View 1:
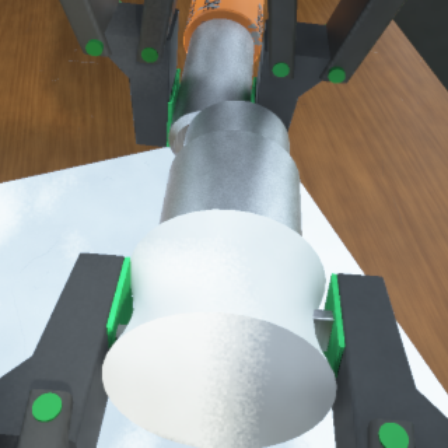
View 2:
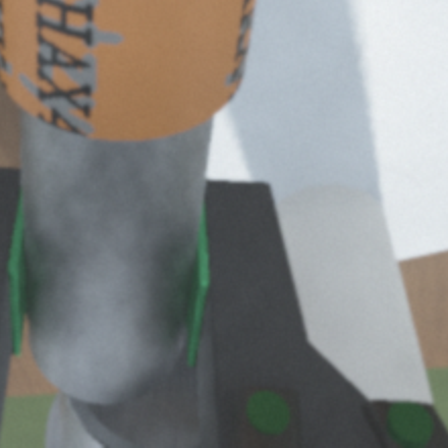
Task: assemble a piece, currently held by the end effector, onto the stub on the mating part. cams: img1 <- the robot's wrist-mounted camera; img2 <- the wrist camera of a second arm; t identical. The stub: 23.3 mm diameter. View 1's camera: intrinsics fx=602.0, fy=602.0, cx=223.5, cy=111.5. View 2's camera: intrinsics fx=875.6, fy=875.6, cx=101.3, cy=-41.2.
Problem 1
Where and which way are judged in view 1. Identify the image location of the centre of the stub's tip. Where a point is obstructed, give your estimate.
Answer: (207, 146)
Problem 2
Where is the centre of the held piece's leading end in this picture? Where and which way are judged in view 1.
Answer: (237, 143)
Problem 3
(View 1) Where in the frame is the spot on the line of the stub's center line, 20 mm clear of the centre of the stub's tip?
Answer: (199, 197)
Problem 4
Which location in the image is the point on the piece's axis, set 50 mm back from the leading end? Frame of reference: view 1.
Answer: (226, 282)
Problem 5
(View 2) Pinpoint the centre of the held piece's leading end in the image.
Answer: (160, 366)
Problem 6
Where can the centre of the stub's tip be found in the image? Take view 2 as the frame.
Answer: (105, 334)
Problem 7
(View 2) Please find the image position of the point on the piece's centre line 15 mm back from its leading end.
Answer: (155, 427)
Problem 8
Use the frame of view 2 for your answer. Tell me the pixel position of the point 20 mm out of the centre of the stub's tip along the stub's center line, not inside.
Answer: (101, 405)
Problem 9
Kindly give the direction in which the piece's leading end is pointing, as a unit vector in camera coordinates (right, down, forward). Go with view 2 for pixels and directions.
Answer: [0.03, -0.87, -0.50]
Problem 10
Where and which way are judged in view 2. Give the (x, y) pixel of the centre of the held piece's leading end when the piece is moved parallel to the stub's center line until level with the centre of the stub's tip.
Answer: (161, 361)
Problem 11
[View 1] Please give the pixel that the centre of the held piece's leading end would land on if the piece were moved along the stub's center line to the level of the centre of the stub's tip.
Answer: (237, 140)
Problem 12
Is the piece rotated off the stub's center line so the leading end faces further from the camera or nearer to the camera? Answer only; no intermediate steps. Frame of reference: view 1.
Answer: Further
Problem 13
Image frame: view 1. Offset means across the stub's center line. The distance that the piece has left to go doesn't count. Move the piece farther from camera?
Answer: Yes
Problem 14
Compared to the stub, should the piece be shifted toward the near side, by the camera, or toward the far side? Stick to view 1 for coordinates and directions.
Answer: Toward the far side, 3.7 mm.
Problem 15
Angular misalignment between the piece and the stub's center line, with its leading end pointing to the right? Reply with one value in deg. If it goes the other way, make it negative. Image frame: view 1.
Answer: 0
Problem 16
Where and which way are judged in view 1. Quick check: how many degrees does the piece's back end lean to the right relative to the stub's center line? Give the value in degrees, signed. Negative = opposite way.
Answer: 0
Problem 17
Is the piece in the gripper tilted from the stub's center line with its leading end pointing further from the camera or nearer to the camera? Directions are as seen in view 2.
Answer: Further
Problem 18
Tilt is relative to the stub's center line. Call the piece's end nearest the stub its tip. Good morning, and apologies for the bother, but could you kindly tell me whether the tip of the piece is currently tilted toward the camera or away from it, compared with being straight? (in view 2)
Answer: Away
